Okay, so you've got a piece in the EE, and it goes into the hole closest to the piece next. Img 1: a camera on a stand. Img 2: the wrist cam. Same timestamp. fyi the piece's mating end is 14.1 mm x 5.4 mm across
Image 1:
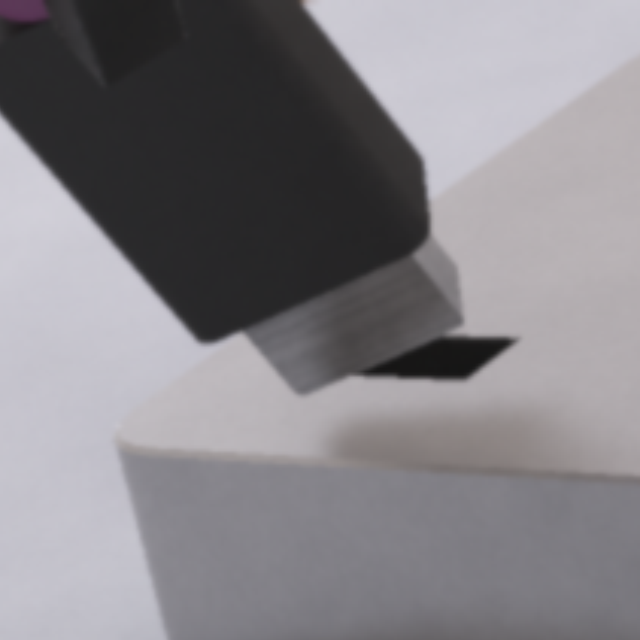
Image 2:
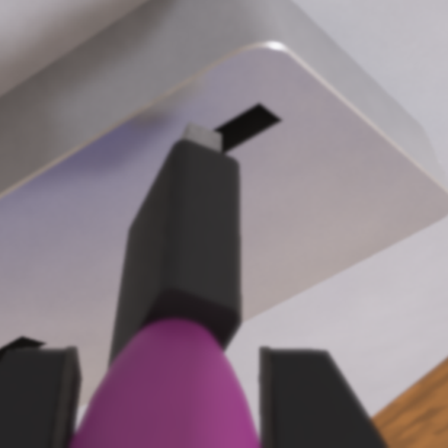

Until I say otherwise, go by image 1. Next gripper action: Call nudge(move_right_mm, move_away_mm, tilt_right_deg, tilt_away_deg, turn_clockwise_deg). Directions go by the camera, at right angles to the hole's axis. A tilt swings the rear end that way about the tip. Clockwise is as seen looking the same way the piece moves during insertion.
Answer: nudge(1.3, 9.2, 20, 23, 29)
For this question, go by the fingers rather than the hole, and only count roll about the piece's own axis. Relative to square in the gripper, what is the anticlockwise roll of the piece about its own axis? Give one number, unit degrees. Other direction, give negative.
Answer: -25
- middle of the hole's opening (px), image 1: (403, 355)
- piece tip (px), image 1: (381, 336)
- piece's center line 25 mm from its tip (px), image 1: (206, 124)
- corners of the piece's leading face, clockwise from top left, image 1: (300, 347), (458, 276), (464, 325), (304, 396)
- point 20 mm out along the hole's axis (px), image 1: (345, 107)
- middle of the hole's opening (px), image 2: (228, 136)
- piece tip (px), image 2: (186, 161)
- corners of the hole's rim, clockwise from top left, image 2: (176, 152), (258, 103), (280, 120), (200, 167)
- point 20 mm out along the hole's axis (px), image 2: (264, 243)
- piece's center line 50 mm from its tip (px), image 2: (168, 402)
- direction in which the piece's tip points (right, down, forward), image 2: [0.00, -0.47, 0.89]
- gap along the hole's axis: 5 mm
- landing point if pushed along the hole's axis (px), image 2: (178, 133)
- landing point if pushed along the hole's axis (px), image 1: (396, 401)
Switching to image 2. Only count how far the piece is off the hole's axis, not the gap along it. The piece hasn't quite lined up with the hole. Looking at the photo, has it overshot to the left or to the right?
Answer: It has overshot to the left.
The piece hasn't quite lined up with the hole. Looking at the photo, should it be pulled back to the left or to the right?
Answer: It should be pulled back to the right.
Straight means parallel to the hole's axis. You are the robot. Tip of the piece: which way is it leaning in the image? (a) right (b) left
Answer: a
